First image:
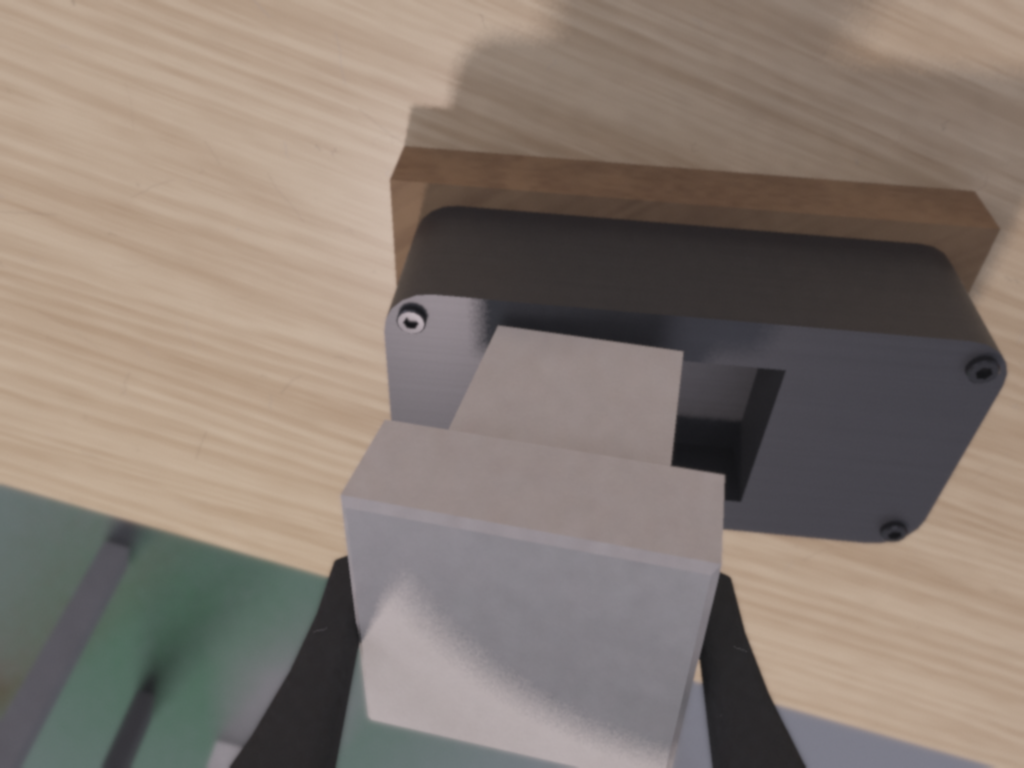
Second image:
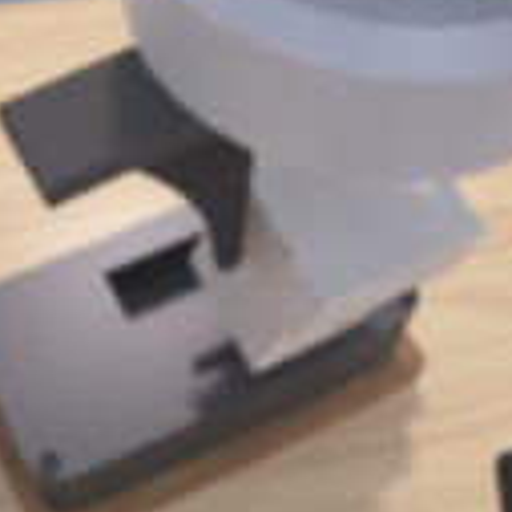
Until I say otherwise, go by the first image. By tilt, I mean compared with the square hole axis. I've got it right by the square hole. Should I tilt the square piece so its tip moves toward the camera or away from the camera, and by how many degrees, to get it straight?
Tip toward the camera, 7.5°

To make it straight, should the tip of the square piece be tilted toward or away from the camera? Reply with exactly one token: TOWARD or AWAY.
TOWARD

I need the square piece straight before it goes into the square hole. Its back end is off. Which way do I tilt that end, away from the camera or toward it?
Away from the camera.

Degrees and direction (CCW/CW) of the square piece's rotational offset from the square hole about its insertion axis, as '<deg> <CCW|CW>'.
1.9 CCW

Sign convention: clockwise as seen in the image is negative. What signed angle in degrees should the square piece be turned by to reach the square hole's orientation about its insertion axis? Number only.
-1.9

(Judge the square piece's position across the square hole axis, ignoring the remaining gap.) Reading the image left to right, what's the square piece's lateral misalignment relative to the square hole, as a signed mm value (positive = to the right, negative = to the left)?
-16.3 mm

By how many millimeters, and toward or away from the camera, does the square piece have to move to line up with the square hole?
11.1 mm away from the camera.

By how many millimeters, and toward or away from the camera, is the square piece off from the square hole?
11.1 mm toward the camera.

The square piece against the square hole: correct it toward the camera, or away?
away

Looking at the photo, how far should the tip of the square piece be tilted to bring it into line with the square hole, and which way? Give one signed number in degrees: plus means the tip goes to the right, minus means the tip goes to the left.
-7.1°

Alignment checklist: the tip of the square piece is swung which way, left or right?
right
